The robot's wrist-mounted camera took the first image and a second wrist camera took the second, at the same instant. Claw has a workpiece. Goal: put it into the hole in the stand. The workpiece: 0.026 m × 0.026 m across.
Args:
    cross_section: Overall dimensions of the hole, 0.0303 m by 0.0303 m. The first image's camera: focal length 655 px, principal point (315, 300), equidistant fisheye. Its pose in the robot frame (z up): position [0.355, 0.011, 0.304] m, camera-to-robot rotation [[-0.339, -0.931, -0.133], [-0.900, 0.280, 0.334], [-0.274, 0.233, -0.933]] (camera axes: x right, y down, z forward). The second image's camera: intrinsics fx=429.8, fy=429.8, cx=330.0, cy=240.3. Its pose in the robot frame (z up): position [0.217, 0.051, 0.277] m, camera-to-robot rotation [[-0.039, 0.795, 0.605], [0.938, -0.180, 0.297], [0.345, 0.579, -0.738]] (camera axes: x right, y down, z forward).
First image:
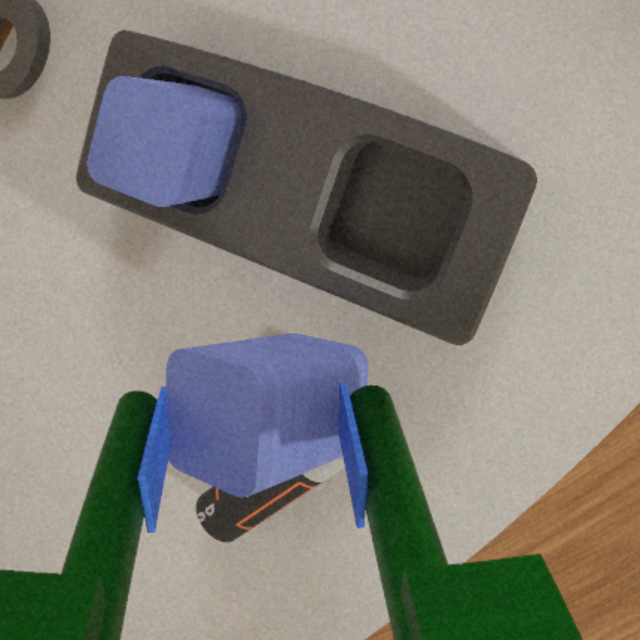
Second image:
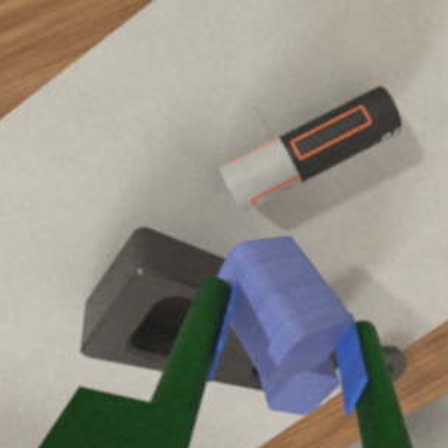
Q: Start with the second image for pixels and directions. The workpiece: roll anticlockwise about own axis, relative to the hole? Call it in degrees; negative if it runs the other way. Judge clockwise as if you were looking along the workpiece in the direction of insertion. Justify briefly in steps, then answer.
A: Across its leading end, its midline runs from (220, 271) to (282, 260)
Matched to the hole, that would run from (225, 262) to (277, 267)
So it's rolled about 18° anticlockwise
Answer: 18
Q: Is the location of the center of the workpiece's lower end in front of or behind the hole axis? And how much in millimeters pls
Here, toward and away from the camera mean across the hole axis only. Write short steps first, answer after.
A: Leading end at (253, 265), hole at (182, 333)
Gap along the axis ≈ 7.9 mm
Pushed straight in, it lands at (248, 251)
Its miss has a component of 64.3 px toward the viewer
Scale that way ≈ 1.98 px/mm
Offset = 64.3 / 1.98 = 32.5 mm
Answer: 32.5 mm in front
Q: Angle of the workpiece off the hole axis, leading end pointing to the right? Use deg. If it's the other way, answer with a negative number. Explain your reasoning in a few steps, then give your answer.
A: Leading end at (253, 265)
30 mm back along its center line: (300, 334)
If it were straight, that would be at (275, 329)
The difference has a component of 26.5 px to the right
At about 3.34 px/mm, that's 26.5 / 3.34 = 7.9 mm
Its rear end leans asin(7.9 / 30) = 15° that way, so its leading end points to the left
Answer: -15
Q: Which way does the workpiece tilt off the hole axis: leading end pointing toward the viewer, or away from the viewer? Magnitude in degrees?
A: 16 degrees toward
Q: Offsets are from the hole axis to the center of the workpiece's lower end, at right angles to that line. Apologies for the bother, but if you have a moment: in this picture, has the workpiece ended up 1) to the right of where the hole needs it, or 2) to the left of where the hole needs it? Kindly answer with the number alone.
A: 1
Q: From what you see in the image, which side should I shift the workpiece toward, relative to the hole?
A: The left
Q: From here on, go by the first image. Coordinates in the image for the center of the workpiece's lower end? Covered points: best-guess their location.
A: (318, 392)
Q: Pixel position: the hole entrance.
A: (388, 217)
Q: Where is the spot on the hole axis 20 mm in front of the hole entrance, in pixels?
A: (372, 229)
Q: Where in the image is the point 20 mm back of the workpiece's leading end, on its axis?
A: (264, 407)
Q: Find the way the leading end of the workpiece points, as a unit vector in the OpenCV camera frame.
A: [0.59, -0.05, 0.81]
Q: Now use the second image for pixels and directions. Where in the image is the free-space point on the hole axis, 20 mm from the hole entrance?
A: (187, 375)
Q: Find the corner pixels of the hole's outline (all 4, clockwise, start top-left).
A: (166, 294), (237, 316), (196, 366), (123, 350)
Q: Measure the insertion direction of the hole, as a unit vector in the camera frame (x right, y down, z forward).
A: [-0.35, -0.58, 0.74]
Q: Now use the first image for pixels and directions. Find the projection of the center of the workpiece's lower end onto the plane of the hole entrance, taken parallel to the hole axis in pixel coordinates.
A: (327, 381)
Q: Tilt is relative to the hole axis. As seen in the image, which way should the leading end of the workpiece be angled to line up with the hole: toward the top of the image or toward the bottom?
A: top
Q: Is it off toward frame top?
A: No
